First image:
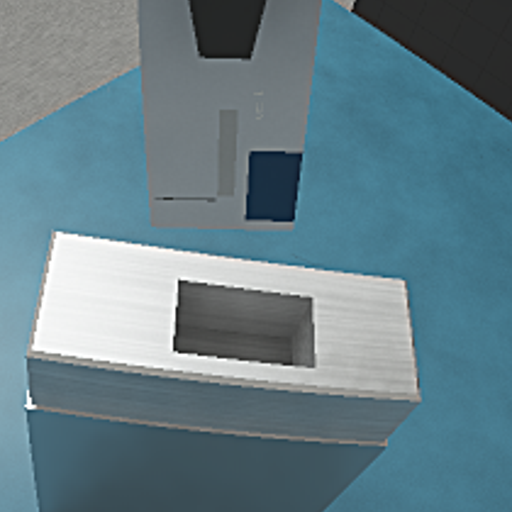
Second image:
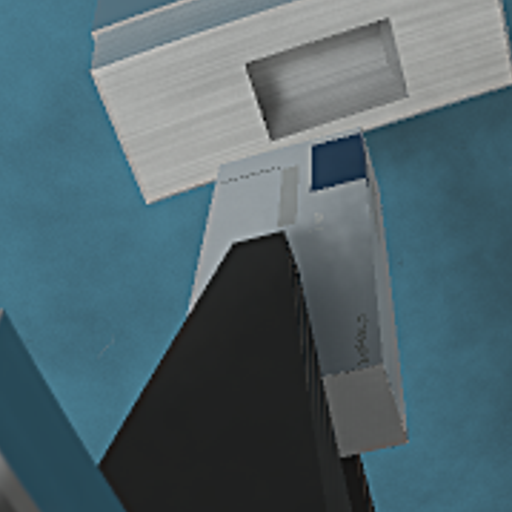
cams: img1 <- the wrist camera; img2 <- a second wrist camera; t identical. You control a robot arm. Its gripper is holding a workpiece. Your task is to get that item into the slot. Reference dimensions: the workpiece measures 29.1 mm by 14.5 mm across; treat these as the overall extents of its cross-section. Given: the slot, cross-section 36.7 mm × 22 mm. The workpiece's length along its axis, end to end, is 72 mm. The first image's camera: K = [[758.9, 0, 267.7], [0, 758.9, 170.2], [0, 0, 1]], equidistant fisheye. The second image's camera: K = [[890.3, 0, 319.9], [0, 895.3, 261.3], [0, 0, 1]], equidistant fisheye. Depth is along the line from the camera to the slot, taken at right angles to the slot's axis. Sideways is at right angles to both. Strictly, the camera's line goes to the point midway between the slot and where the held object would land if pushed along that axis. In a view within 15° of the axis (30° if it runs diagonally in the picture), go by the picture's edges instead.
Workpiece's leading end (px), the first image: [222, 203]
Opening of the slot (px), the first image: [245, 323]
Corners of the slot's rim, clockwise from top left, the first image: [178, 279], [312, 297], [315, 368], [172, 352]
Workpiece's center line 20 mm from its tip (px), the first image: [224, 132]
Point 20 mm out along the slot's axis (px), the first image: [262, 281]
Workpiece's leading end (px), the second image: [299, 177]
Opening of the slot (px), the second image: [328, 80]
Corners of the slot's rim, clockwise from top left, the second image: [244, 63], [389, 17], [409, 96], [270, 141]
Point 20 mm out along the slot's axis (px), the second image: [345, 112]
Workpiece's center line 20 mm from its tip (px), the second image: [297, 227]
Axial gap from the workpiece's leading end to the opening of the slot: 44 mm
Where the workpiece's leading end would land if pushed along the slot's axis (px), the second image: [272, 94]
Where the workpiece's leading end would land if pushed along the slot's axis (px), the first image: [191, 312]
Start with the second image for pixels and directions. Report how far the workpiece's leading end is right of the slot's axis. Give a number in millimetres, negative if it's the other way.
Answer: -14
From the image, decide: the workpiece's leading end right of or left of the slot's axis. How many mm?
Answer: 14 mm left
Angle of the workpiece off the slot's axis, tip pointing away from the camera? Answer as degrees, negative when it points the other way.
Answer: 4
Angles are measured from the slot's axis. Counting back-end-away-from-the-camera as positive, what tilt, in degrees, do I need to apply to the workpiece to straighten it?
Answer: 4 degrees
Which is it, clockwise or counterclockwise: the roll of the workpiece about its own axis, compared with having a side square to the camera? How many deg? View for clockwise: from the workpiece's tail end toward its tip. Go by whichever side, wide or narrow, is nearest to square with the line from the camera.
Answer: 19° counterclockwise
